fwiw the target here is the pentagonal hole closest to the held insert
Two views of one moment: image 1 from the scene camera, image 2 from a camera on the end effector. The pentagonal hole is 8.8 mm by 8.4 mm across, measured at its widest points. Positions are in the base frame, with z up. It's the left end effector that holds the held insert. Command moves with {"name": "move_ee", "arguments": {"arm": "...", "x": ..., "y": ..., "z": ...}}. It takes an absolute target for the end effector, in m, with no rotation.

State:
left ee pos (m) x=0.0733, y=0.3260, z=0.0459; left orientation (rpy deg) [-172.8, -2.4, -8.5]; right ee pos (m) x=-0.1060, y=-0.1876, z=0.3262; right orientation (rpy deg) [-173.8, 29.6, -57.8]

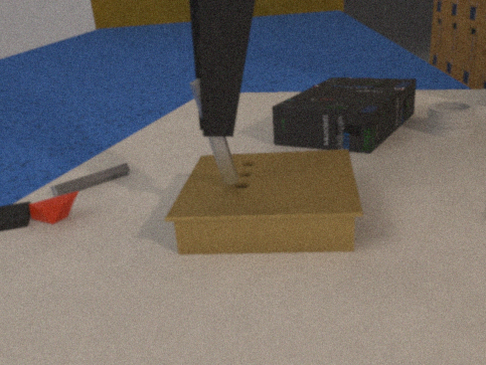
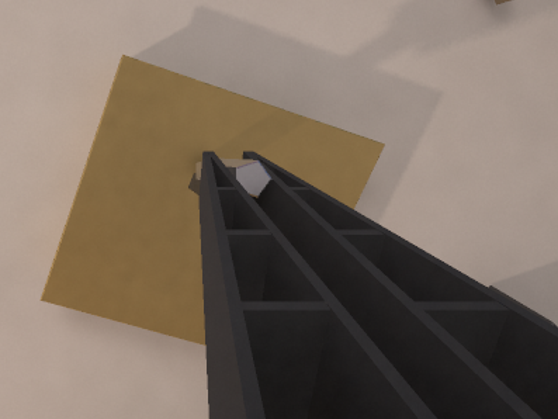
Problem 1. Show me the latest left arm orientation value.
[-172.8, -2.4, -8.5]

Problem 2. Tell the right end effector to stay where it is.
{"name": "move_ee", "arguments": {"arm": "right", "x": -0.1060, "y": -0.1876, "z": 0.3262}}
